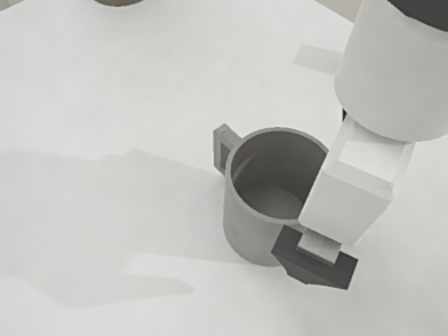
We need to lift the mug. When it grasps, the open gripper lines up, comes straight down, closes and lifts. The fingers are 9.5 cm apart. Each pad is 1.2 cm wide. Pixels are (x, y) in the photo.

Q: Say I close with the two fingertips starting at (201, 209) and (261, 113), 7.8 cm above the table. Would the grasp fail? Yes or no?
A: Yes
